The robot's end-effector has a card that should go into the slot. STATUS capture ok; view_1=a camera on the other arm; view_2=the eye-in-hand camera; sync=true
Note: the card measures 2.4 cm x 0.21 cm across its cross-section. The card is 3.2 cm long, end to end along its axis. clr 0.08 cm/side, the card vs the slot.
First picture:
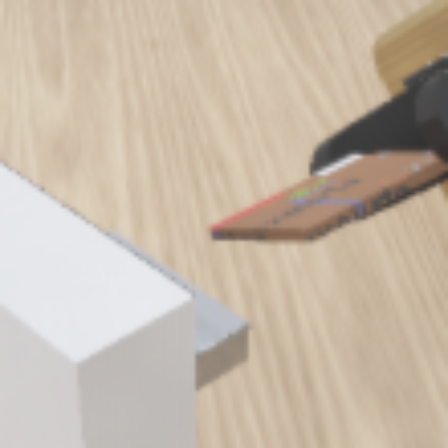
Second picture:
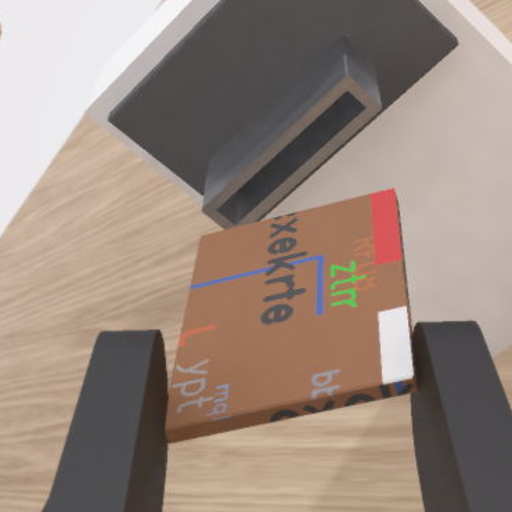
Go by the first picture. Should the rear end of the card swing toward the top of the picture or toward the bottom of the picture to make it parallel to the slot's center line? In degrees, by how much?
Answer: 1° up

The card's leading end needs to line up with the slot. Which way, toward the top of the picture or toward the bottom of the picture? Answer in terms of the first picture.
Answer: Down

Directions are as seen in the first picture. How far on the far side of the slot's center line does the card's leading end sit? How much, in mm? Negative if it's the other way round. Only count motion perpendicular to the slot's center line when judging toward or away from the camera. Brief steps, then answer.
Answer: The first picture: leading end at (256, 235), slot at (177, 292)
The second picture: leading end at (298, 218), slot at (289, 160)
Let g be the gap along the axis, d the offset away from the first picture's camera, and s the offset downward in the first picture
s ≈ -1.7 mm
In the first picture it looks 14.2 mm out along the axis: 0.86 g - 0.52 d = 14.2
In the second picture it looks 1.1 mm across the axis (right is positive): 1.0 d + 0.01 s = 1.1
Solving: g = 17.2 mm, d = 1.1 mm
So: 1.1

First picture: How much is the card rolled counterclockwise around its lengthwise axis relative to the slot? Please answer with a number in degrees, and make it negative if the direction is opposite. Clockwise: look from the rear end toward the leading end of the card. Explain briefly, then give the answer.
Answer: Across its leading end, its midline runs from (254, 228) to (259, 242)
Matched to the slot, that would run from (256, 229) to (256, 241)
So it's rolled about 28° clockwise
So: -28

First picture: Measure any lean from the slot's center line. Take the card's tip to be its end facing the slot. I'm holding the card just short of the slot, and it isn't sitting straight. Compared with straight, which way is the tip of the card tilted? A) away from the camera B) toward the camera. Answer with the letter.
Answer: A

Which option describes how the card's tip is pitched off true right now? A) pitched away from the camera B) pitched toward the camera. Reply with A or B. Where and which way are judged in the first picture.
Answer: A

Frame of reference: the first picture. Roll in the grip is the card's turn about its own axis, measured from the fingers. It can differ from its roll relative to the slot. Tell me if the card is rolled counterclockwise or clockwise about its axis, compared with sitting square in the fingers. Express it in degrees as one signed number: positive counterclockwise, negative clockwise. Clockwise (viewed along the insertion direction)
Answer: 17
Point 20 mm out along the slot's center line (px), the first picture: (279, 235)
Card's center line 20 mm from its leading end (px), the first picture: (353, 185)
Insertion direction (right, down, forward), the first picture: [-0.72, 0.45, -0.52]
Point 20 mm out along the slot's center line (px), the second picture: (288, 243)
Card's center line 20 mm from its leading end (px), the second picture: (292, 326)
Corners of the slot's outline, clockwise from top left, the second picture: (215, 210), (347, 90), (366, 107), (235, 225)
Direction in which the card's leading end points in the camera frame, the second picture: [0.03, -0.50, 0.86]
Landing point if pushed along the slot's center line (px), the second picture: (297, 149)
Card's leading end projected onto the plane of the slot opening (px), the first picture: (167, 283)

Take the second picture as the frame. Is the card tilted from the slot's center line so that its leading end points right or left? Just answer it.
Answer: Right
